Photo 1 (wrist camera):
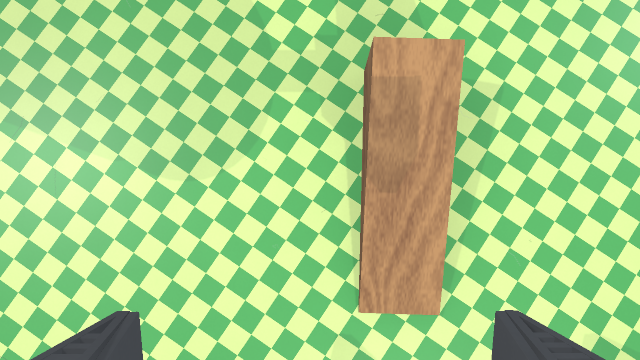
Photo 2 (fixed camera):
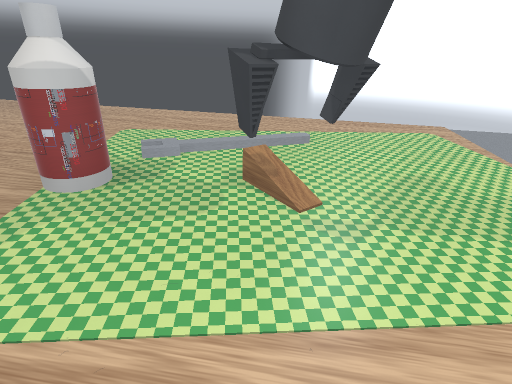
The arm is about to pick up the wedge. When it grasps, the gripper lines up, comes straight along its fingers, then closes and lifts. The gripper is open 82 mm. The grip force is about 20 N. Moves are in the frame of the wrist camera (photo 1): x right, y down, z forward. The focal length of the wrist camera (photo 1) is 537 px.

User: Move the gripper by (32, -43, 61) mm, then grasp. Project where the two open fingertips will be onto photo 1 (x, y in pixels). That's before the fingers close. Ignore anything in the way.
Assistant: (292, 162) and (527, 162)

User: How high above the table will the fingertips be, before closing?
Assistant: 28 mm

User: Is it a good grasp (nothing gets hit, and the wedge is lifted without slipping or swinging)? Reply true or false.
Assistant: false

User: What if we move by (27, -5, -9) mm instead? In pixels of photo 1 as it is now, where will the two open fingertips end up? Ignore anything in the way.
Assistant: (252, 329) and (628, 328)

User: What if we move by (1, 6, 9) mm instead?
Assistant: (159, 350) and (486, 349)

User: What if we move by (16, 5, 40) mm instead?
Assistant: (238, 316) and (504, 316)

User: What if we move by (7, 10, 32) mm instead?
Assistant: (203, 339) and (482, 339)

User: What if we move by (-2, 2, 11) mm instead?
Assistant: (150, 336) and (472, 335)

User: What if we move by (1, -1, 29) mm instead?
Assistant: (178, 307) and (463, 306)

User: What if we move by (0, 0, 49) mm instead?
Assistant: (191, 294) and (444, 293)
